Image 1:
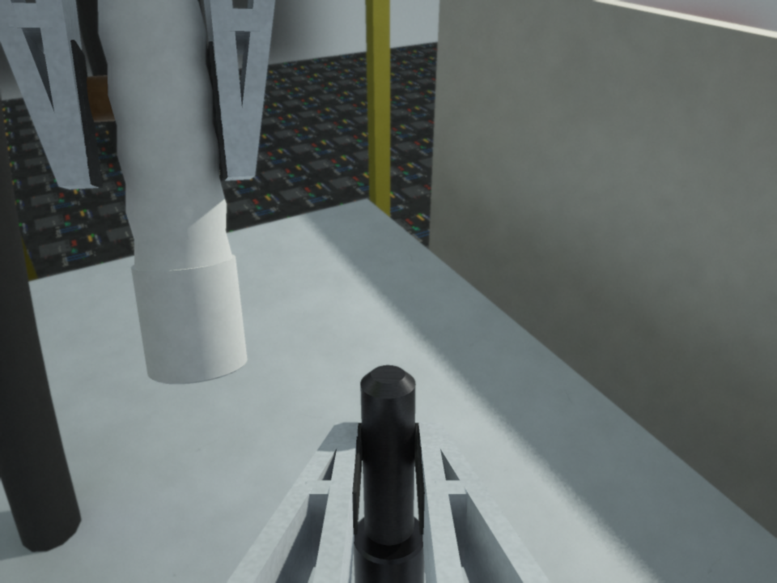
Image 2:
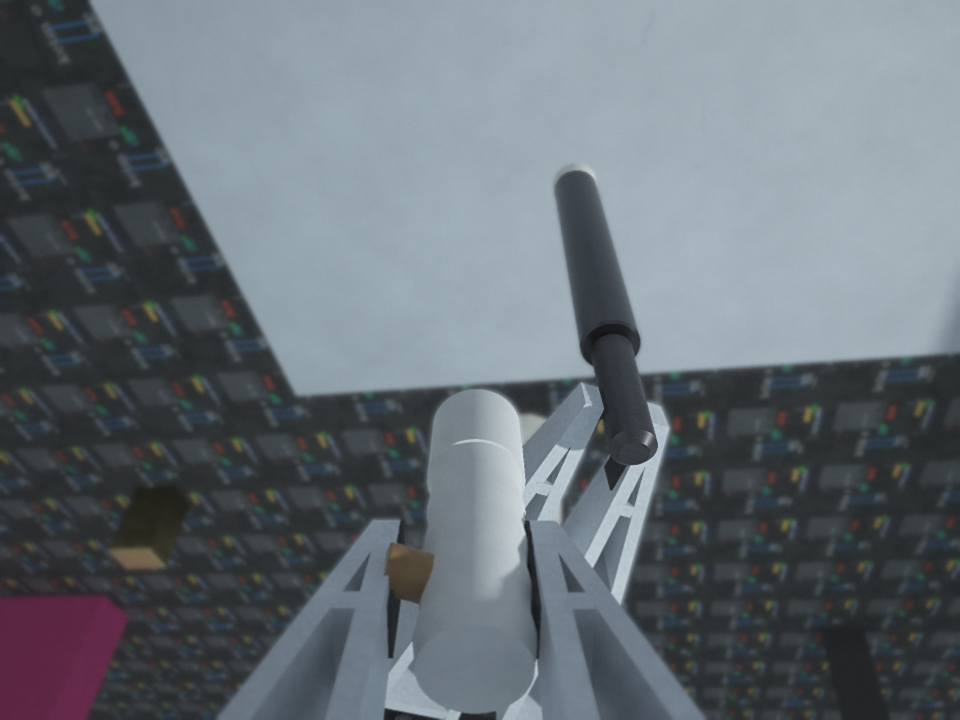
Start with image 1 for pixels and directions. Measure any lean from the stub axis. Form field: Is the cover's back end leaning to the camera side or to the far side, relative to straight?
The back end leans 11° to the far side.

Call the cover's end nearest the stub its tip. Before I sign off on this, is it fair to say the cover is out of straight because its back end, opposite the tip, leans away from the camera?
Yes

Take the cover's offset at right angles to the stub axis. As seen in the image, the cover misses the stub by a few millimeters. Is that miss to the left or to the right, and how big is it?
To the left, 30.6 mm

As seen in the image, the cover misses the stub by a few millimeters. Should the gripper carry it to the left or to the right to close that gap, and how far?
To the right, 30.6 mm
